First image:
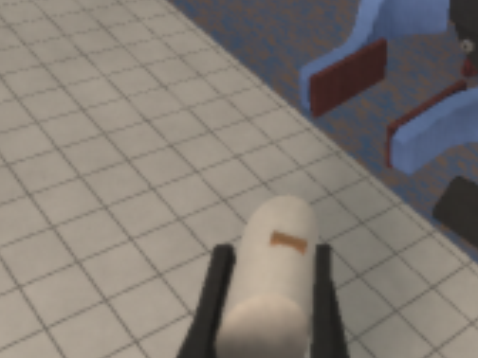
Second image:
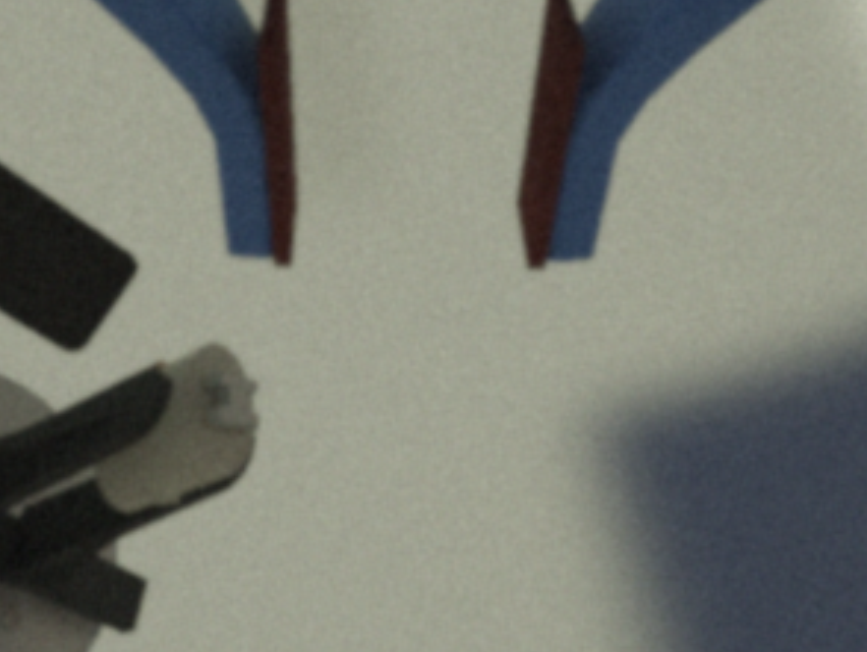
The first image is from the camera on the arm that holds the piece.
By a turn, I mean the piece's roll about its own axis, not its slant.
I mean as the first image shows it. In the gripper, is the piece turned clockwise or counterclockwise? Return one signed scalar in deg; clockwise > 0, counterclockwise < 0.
19

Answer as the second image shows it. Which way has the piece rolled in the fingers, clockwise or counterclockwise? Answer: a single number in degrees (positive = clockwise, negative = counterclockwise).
-19

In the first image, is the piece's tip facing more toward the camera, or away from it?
Away

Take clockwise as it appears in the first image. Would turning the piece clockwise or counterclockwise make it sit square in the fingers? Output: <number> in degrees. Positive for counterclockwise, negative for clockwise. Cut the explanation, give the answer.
19

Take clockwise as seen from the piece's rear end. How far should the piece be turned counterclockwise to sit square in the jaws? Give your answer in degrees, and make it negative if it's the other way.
19
